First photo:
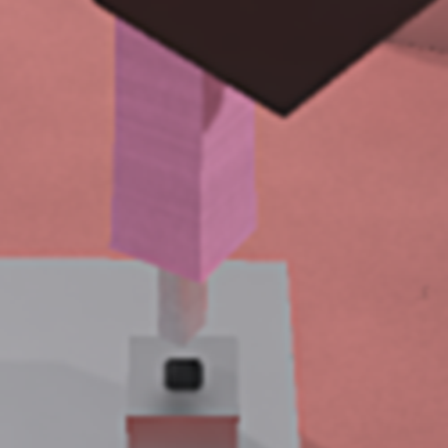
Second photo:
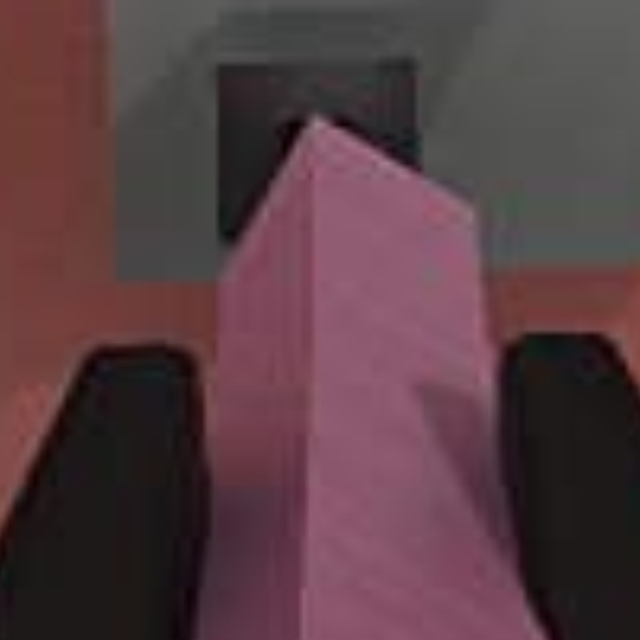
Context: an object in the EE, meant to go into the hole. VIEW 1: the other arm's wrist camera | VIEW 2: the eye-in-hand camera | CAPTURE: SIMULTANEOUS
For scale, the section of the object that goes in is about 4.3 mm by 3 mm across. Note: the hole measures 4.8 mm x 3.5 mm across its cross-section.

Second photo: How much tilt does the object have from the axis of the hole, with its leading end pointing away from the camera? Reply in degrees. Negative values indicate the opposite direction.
0
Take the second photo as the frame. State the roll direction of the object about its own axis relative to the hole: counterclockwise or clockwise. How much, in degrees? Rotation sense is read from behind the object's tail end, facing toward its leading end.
32° clockwise
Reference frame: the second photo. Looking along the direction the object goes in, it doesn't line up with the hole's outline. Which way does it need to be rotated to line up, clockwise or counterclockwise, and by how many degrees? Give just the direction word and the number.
counterclockwise 32
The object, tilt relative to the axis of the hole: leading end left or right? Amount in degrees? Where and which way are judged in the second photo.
1° right
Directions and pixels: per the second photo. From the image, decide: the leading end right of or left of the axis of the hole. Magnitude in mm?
1.4 mm right
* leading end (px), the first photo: [182, 328]
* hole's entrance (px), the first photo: [183, 374]
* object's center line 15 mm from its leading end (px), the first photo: [184, 185]
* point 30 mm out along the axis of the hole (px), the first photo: [188, 71]
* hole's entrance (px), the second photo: [317, 151]
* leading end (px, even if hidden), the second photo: [346, 172]
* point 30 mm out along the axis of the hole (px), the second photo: [332, 410]
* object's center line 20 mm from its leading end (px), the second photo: [350, 336]
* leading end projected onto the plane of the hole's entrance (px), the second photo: [344, 147]
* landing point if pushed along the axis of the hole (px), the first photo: [181, 363]
